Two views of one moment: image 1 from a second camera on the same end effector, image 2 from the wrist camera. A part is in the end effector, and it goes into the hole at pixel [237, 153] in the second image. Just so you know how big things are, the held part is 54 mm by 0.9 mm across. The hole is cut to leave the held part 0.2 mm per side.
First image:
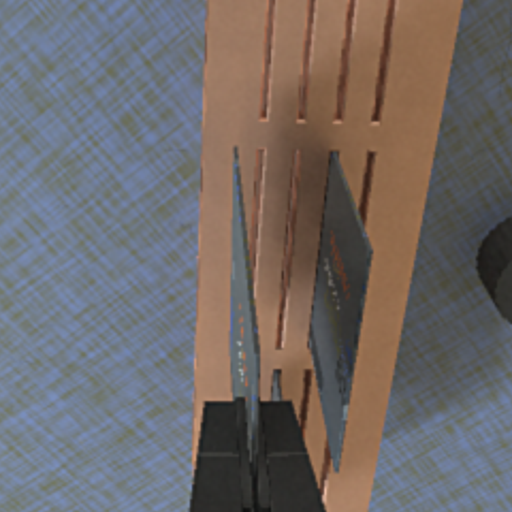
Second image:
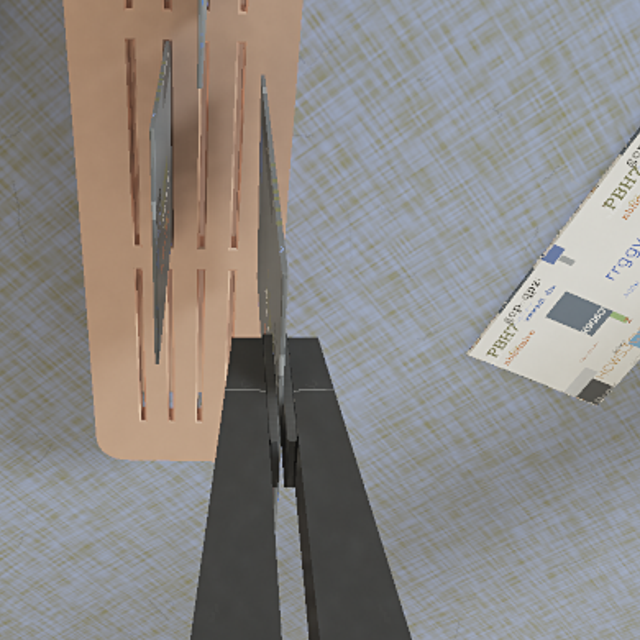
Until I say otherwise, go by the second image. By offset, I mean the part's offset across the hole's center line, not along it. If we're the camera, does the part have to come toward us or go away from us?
toward us

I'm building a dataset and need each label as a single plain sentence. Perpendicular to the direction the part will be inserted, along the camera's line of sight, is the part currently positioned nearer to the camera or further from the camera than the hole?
It is positioned further from the camera.

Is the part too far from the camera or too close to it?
Too far from the camera, by 5 mm.

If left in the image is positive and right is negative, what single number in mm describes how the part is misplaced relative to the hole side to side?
-5 mm

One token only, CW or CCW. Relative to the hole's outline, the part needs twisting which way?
CW
